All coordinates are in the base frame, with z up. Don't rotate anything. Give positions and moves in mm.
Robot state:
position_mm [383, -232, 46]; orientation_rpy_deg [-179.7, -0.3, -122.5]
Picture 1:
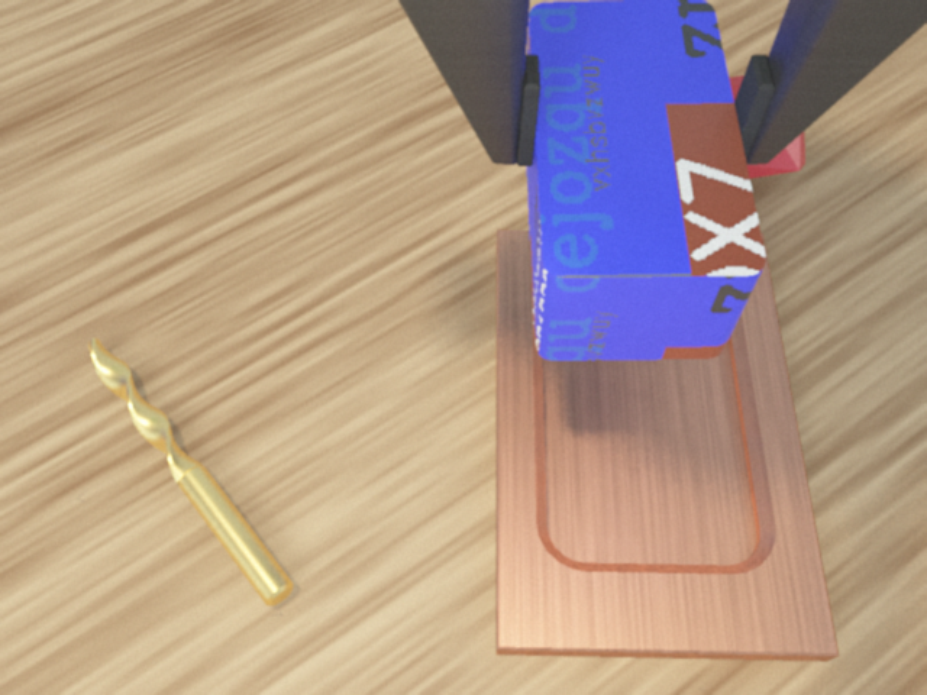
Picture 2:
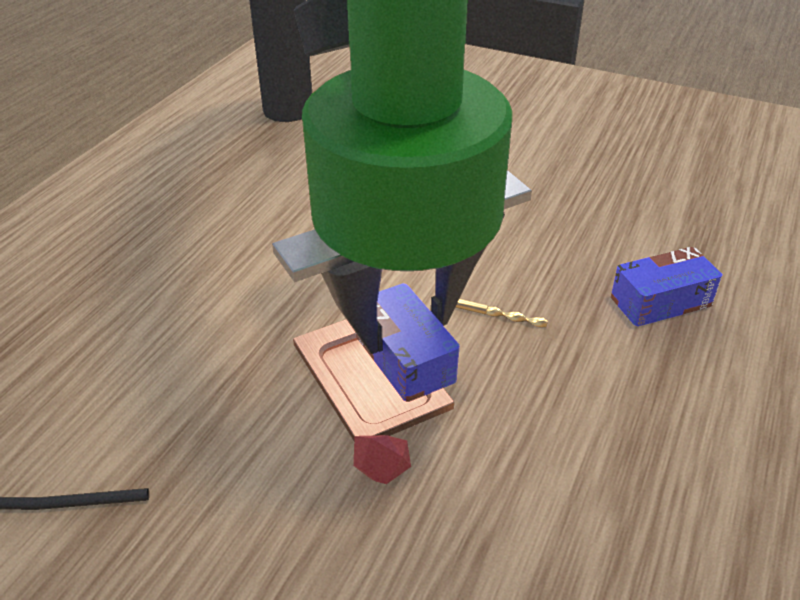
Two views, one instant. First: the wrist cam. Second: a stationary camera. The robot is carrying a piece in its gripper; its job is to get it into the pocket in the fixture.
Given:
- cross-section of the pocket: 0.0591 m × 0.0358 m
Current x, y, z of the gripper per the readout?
[383, -232, 46]

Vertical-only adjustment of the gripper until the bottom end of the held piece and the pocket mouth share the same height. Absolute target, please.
[383, -232, 21]
